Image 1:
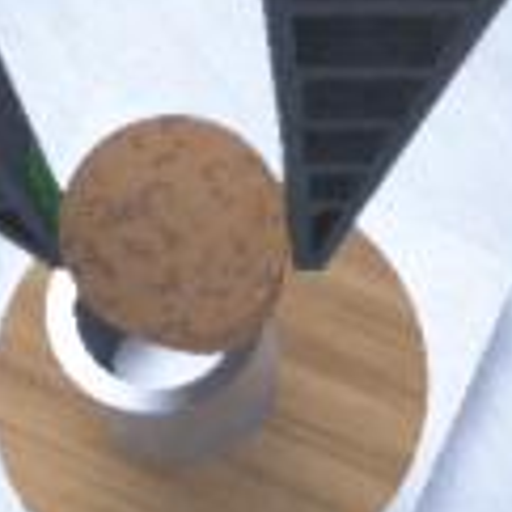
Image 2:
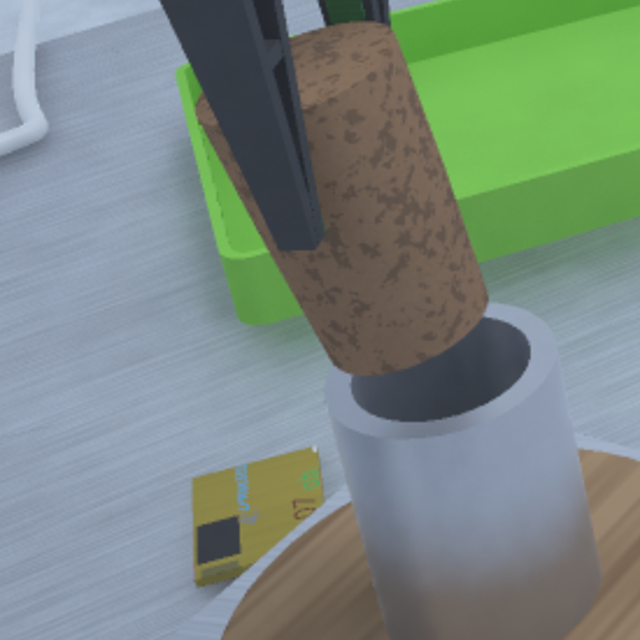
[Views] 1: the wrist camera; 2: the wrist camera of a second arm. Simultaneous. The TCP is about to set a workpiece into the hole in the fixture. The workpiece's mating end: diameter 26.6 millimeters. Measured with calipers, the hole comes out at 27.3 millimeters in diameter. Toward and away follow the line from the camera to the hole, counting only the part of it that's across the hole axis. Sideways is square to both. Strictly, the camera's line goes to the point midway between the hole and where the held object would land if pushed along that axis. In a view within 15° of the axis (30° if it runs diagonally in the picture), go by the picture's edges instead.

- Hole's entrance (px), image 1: [157, 306]
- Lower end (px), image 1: [202, 276]
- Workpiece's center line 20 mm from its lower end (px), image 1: [190, 256]
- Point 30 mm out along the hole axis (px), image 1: [130, 244]
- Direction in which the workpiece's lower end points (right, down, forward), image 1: [-0.01, 0.06, 1.00]
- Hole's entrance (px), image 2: [441, 366]
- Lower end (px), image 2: [409, 324]
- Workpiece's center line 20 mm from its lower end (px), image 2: [358, 210]
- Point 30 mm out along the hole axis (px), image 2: [402, 198]
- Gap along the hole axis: 14 mm
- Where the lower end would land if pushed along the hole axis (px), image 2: [427, 401]
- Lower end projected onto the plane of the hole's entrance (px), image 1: [211, 303]
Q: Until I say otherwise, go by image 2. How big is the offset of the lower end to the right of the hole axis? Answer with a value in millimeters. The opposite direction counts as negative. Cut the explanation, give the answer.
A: -3
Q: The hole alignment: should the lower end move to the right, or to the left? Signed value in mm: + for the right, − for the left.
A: 3
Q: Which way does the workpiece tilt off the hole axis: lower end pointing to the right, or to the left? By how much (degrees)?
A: Right, 9°
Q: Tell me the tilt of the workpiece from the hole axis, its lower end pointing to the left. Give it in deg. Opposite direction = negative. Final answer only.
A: -9
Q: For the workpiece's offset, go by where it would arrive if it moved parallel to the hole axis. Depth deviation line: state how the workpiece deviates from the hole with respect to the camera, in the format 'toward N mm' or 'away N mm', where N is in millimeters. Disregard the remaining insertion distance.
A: toward 8 mm
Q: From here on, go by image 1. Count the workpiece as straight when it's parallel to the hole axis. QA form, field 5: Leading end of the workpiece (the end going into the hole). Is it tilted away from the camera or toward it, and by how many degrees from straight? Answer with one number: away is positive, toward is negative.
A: 9°
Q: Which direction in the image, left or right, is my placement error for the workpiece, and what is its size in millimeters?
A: Right, 8 mm
